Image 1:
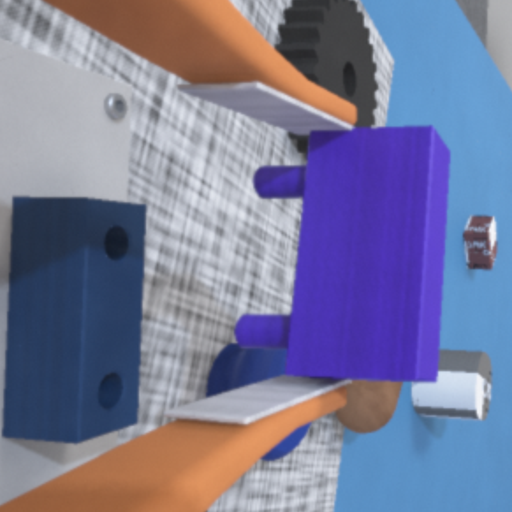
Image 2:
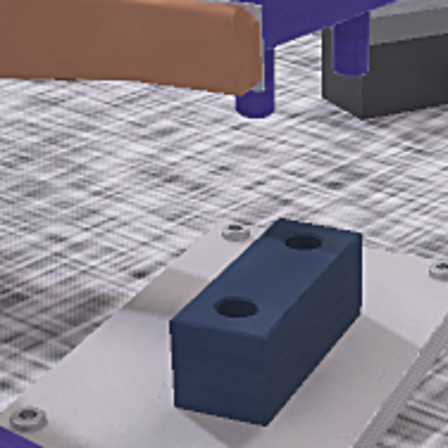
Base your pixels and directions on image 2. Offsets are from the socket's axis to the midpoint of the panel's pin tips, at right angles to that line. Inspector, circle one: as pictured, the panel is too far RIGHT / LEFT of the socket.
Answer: Right

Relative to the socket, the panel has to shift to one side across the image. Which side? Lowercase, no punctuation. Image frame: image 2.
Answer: left

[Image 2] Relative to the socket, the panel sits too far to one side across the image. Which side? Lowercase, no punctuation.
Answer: right

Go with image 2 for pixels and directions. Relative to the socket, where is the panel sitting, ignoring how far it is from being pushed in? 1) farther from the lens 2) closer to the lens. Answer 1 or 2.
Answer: 1
